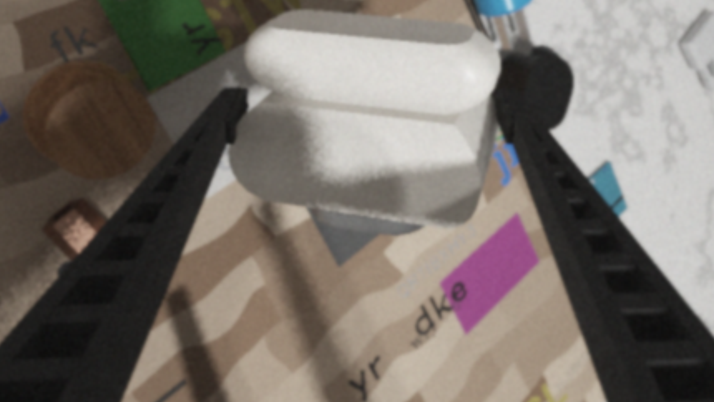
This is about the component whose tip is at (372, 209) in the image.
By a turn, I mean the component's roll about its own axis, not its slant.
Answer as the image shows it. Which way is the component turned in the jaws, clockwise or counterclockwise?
Clockwise

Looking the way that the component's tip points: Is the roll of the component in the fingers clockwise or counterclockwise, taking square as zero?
Clockwise

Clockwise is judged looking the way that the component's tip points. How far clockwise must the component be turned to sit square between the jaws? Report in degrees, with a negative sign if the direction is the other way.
-17

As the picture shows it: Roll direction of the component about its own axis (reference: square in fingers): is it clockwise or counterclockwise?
Clockwise
